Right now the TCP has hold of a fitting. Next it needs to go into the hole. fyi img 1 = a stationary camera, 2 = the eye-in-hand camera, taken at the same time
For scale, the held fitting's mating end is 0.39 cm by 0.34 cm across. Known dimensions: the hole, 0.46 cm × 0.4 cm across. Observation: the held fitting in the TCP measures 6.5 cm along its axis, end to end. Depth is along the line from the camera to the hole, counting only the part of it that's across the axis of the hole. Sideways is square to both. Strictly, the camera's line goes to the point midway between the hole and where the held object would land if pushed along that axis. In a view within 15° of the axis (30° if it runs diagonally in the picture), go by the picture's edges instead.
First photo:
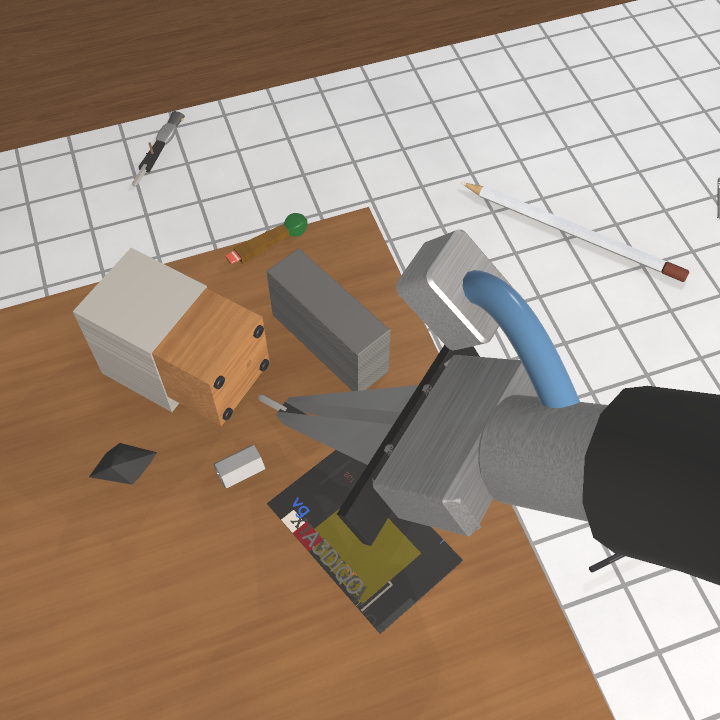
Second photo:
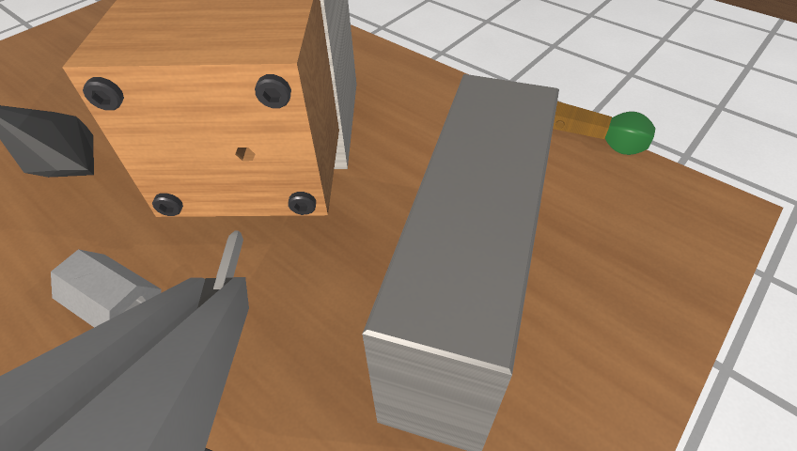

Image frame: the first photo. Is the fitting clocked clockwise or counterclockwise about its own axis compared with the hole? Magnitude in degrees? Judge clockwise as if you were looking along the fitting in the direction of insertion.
Counterclockwise, 1°

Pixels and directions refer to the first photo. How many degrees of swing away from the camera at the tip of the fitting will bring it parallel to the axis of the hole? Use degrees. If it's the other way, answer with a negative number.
0

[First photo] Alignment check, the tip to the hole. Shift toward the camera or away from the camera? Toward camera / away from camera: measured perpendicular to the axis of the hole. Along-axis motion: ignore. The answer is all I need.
Toward

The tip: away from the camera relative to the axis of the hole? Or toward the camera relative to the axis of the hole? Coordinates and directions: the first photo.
Away
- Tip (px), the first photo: (258, 396)
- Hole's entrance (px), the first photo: (248, 363)
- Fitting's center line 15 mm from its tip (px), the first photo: (282, 409)
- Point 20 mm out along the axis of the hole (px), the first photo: (282, 381)
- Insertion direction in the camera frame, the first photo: [-0.86, -0.44, 0.26]
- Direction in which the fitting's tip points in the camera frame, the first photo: [-0.86, -0.44, 0.26]
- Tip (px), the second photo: (237, 232)
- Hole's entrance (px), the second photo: (245, 154)
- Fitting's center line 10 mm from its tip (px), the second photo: (227, 266)
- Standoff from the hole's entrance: 7.4 mm
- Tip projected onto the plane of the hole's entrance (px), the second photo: (243, 210)
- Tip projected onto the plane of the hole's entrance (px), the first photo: (246, 389)

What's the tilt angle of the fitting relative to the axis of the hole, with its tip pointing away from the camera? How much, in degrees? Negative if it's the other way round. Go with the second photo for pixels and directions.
0
